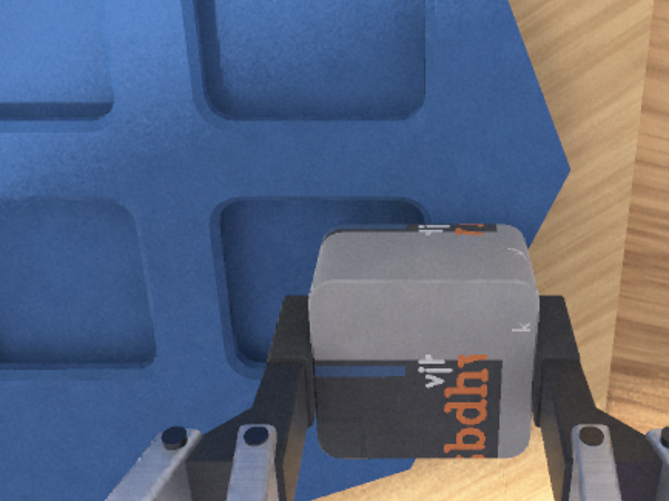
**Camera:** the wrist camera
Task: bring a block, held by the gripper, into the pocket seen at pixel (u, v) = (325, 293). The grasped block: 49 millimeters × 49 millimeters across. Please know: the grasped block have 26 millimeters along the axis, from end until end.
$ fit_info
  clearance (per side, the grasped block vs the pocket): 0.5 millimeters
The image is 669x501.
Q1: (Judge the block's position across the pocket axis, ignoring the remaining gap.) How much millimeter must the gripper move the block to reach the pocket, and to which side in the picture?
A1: 25.0 mm to the left

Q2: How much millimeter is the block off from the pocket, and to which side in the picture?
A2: 25.0 mm to the right

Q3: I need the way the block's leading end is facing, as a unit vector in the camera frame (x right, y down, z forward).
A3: [0.00, -0.41, 0.91]

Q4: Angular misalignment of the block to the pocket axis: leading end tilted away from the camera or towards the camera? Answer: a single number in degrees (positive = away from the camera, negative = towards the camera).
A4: 0.0

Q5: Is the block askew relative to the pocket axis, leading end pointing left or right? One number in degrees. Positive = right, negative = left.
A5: 0.0

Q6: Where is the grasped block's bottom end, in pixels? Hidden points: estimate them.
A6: (423, 309)

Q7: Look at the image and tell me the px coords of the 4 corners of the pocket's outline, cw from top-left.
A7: (214, 204), (425, 204), (424, 374), (235, 374)

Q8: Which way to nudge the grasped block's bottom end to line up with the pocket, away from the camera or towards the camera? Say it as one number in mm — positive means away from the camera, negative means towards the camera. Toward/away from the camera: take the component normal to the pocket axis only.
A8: -0.8

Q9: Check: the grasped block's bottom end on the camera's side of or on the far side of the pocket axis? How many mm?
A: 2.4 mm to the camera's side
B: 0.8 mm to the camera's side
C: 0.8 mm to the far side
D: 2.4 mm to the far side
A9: C

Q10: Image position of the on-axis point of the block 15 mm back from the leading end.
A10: (423, 346)
